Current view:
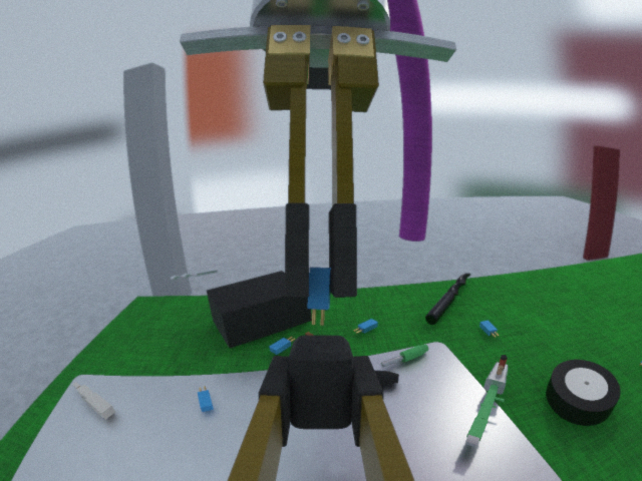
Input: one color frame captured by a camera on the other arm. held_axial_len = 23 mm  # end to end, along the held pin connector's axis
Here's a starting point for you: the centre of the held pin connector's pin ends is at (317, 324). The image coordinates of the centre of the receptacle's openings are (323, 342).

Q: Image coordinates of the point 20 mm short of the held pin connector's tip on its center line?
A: (320, 274)

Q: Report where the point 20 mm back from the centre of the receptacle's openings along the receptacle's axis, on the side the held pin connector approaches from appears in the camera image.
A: (323, 292)

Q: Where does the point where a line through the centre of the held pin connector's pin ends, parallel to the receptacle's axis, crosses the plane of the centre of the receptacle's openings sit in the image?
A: (317, 341)

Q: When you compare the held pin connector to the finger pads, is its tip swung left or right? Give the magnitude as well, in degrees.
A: left, 3 degrees

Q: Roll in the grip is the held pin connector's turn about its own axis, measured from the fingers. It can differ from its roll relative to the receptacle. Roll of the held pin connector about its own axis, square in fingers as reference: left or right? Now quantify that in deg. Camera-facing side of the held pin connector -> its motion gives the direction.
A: Unclear from this view: somewhere between 32 degrees left and 6 degrees right. I'd look again from closer, or from another side.

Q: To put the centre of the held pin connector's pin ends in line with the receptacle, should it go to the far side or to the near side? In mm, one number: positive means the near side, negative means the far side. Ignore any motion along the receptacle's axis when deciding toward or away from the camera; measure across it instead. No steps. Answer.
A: 1.3

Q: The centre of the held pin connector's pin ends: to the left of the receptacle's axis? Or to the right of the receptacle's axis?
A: left

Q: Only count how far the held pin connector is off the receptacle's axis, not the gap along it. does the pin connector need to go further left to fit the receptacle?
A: no

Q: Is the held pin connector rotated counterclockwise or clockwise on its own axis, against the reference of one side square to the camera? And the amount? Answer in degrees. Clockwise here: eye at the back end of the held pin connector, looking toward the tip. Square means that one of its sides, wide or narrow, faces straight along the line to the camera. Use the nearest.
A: Unclear from this view: somewhere between 36 degrees clockwise and 2 degrees counterclockwise. A closer look or another angle would help.

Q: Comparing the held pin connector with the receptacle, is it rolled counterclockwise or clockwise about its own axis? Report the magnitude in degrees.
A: Can't tell exactly from this view: somewhere between 20 degrees clockwise and 18 degrees counterclockwise. A closer look or another angle would help.

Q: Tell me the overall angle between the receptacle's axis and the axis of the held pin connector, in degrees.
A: 3 degrees
